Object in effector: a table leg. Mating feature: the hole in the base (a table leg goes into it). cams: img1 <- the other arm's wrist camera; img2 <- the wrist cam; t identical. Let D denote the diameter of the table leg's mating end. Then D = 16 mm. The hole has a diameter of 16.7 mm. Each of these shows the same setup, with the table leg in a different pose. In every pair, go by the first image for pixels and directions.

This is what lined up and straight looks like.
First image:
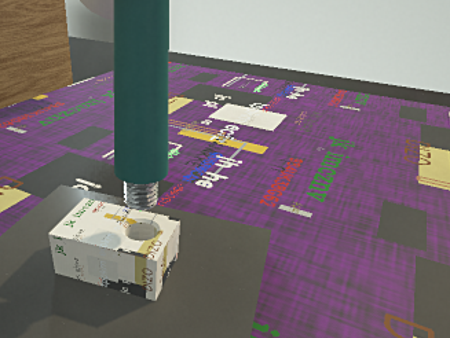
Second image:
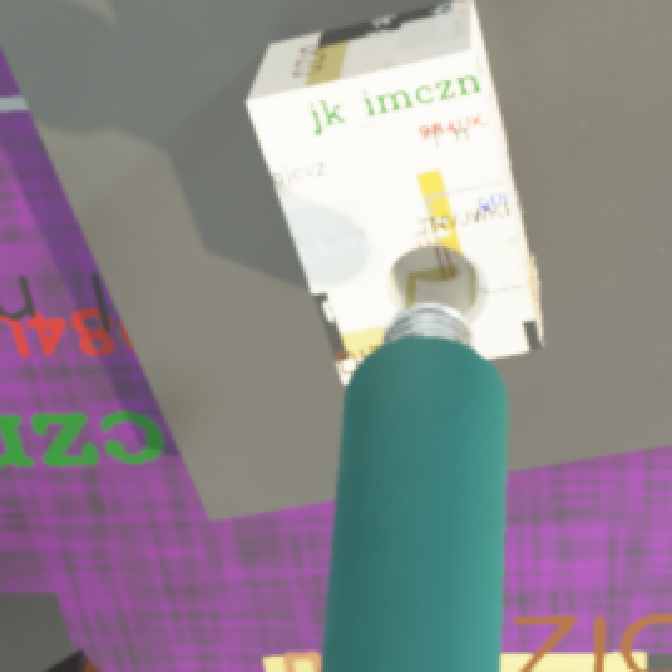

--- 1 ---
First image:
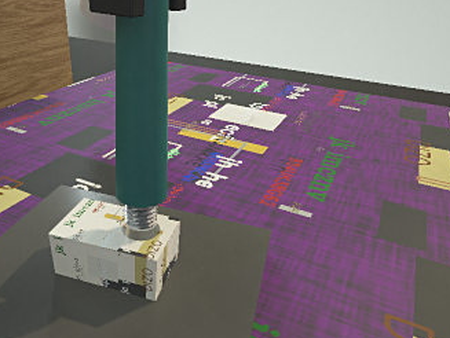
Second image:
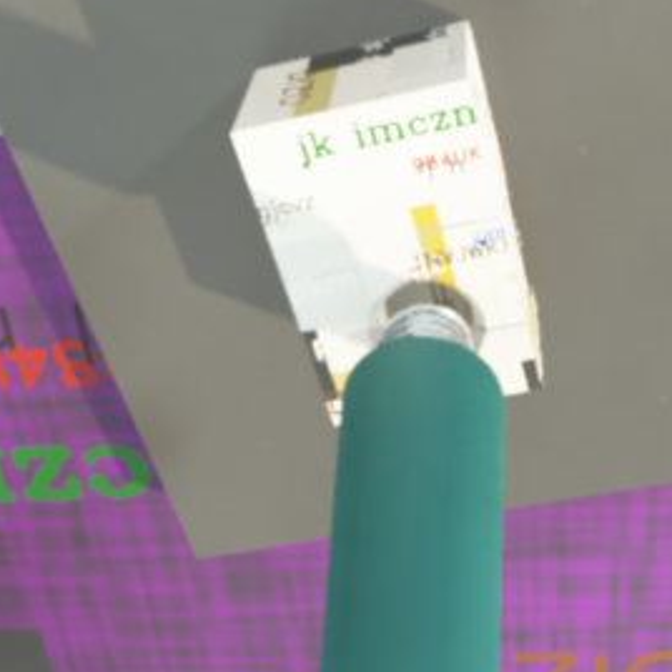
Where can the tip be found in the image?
(141, 222)
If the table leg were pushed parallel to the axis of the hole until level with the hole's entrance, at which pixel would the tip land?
(141, 229)
